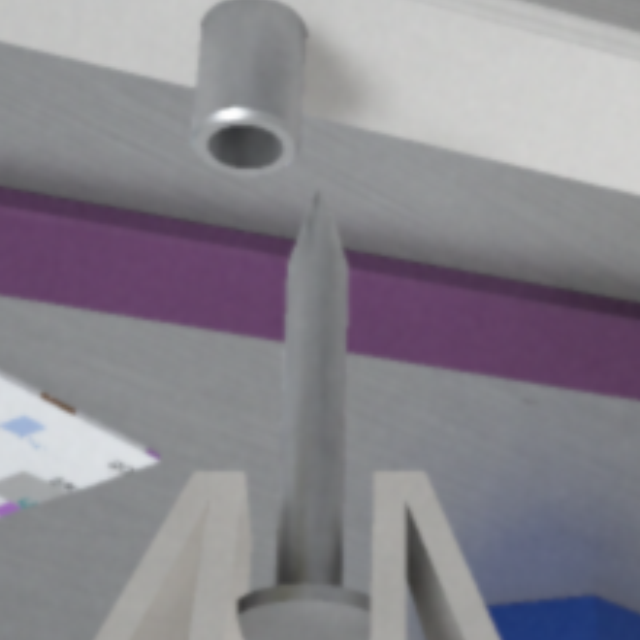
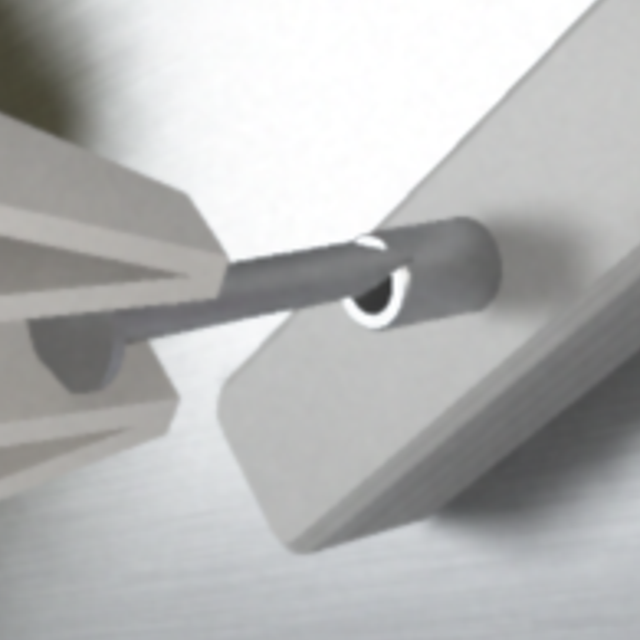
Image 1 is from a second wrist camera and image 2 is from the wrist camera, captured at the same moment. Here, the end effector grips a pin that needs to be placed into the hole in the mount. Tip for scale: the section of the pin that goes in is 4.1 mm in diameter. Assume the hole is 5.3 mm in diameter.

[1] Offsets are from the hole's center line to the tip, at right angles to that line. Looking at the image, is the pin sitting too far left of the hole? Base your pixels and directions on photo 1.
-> No

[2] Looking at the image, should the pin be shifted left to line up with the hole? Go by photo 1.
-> Yes

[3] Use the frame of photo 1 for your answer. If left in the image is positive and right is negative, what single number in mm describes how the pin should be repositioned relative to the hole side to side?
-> +5.4 mm

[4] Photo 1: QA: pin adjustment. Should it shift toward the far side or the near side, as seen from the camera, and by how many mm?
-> Near side, 3.2 mm

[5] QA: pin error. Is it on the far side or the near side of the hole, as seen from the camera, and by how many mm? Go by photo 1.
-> Far side, 3.2 mm
